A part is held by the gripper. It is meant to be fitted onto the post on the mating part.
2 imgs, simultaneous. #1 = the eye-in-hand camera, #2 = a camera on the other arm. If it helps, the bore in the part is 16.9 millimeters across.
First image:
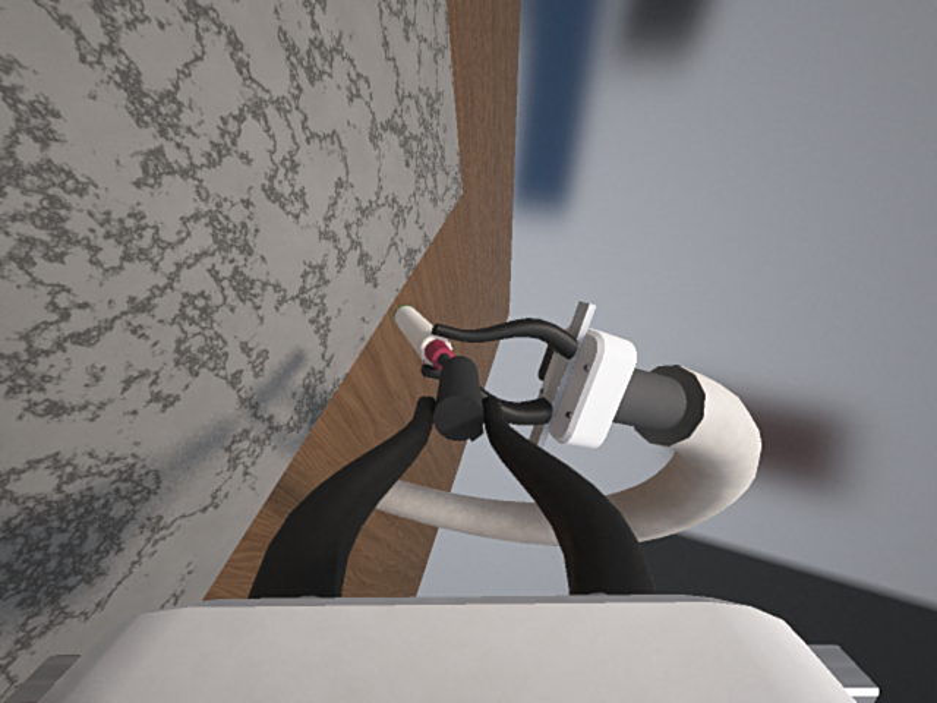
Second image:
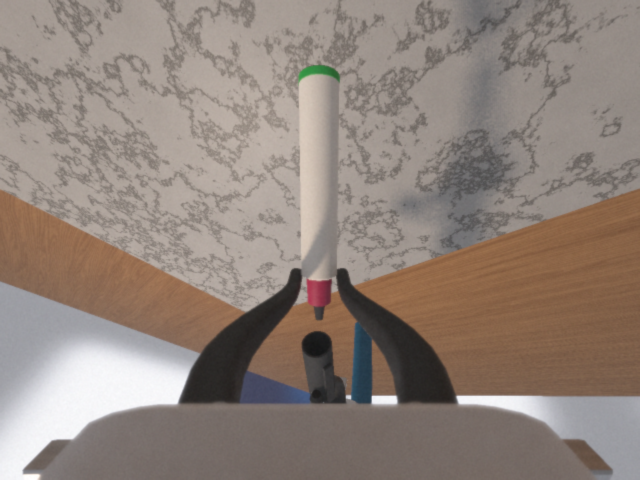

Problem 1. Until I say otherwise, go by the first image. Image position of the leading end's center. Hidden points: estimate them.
(459, 373)
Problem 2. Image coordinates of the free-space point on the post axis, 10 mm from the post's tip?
(455, 371)
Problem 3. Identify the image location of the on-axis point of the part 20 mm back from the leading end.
(459, 388)
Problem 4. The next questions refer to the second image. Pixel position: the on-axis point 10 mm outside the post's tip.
(319, 333)
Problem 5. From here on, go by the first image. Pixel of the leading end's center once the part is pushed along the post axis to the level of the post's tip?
(449, 362)
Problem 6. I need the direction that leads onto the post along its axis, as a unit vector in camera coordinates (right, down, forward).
[-0.35, -0.30, 0.89]
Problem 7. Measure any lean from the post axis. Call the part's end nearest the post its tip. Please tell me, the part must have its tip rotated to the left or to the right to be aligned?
To the left.
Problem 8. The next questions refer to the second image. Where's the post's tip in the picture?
(319, 318)
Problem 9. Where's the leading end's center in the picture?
(316, 343)
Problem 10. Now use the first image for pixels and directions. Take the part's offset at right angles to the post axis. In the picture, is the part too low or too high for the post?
It's too high in the picture.
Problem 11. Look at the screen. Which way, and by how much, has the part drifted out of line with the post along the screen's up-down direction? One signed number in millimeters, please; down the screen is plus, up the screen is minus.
-1.7 mm
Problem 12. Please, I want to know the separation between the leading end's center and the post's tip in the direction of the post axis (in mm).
16.9
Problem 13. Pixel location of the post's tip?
(449, 365)
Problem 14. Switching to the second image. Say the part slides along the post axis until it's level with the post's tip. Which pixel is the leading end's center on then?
(316, 318)
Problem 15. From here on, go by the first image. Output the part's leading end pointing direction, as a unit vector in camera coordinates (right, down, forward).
[-0.02, -0.29, 0.96]
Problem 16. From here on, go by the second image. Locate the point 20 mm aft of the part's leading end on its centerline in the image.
(319, 363)
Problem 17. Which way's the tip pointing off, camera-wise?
Toward the camera.
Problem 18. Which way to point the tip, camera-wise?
Away from the camera.
